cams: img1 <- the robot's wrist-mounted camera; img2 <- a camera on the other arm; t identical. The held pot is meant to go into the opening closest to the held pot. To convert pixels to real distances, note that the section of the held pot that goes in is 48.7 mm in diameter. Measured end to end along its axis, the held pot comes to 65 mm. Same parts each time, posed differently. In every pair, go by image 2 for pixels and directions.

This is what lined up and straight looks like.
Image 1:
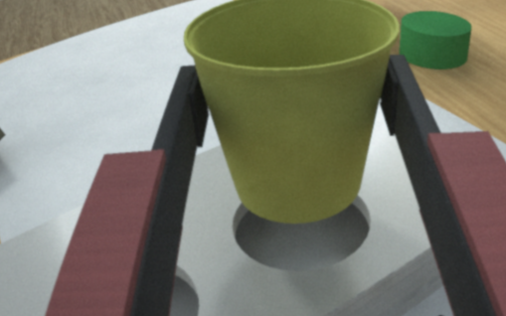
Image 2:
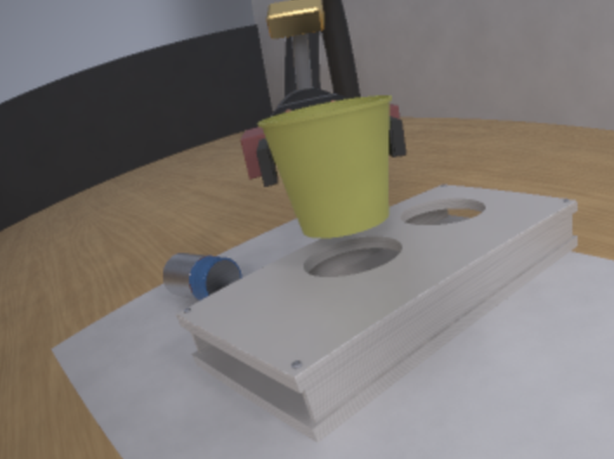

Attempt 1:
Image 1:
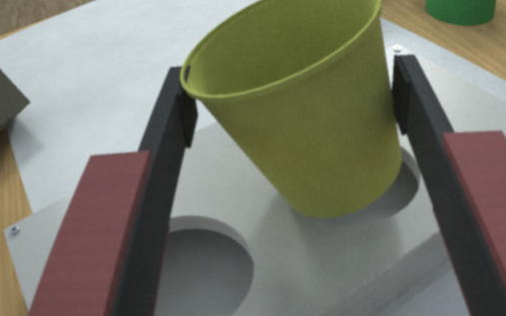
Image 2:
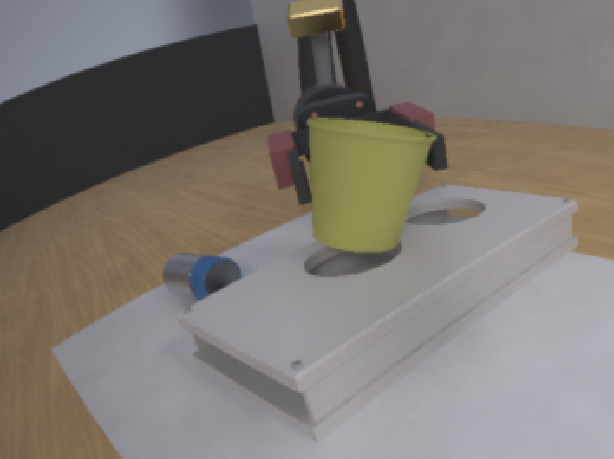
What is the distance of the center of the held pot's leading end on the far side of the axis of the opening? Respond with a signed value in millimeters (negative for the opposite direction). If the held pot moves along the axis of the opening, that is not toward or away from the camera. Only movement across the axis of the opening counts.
6

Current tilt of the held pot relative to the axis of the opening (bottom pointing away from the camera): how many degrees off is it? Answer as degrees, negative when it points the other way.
-0.7

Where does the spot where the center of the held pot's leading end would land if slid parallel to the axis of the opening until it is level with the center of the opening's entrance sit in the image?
x=357, y=250
